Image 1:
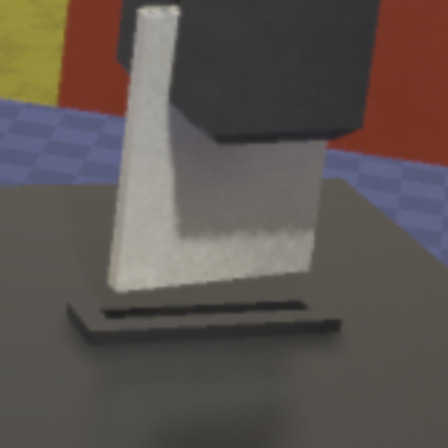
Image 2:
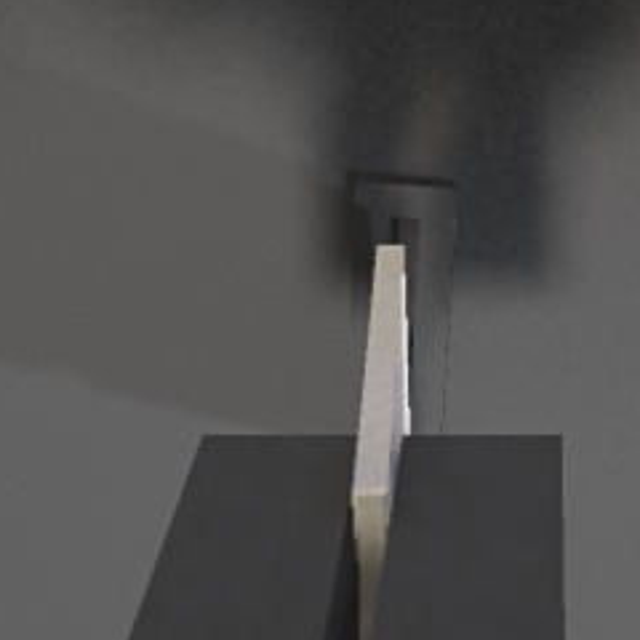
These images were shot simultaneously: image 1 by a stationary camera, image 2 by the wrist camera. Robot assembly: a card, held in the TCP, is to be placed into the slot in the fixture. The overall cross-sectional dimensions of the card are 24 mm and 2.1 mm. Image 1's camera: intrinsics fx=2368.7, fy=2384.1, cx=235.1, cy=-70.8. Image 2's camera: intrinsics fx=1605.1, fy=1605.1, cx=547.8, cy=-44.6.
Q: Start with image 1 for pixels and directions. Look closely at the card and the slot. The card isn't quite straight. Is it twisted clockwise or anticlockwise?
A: anticlockwise
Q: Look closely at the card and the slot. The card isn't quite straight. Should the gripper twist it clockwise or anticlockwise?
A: clockwise
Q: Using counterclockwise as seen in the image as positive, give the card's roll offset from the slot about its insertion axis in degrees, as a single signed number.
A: 4
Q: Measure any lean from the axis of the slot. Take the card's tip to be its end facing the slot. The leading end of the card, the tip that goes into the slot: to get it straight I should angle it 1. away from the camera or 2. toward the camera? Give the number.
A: 2
